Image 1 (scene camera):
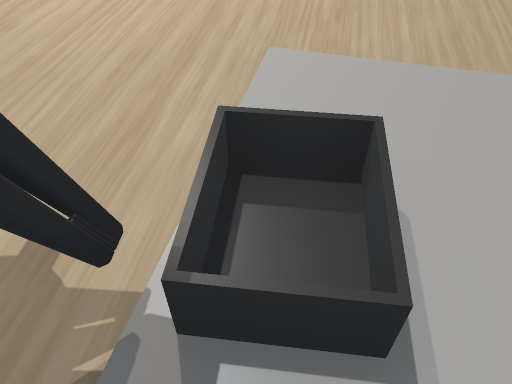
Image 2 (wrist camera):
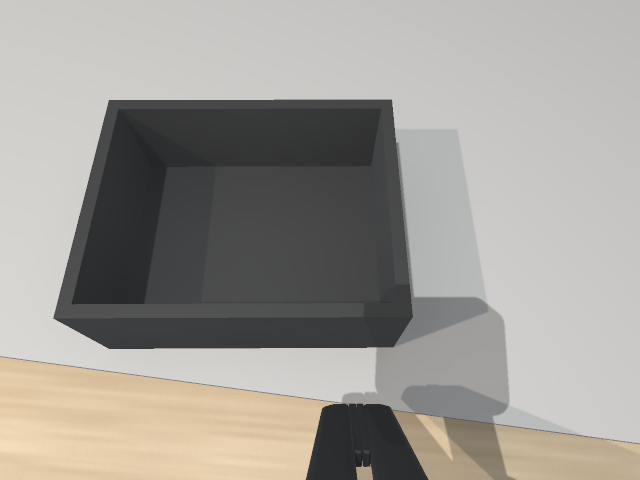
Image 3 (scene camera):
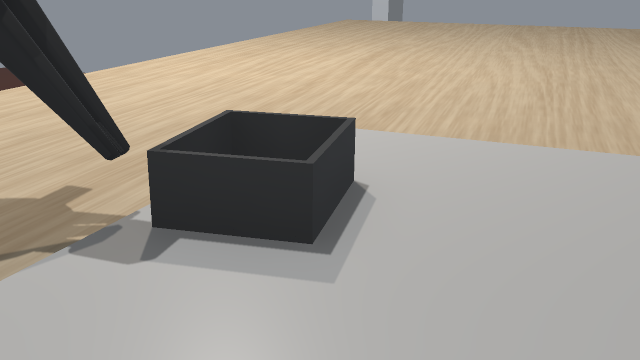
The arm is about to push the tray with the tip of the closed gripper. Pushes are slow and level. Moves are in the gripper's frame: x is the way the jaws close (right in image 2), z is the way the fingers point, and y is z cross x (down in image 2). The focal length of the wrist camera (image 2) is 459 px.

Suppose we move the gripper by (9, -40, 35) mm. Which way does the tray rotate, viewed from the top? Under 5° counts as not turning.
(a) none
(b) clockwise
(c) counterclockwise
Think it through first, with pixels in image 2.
The push goes from (356, 409) to (376, 231).
In image 2, it goes mostly up.
The center of mass is at (252, 230). Projected to the push's height, it's at (246, 208).
The push's line passes right of the center of mass.
Pushing up, right of the center of mass, turns it counterclockwise.
Answer: c
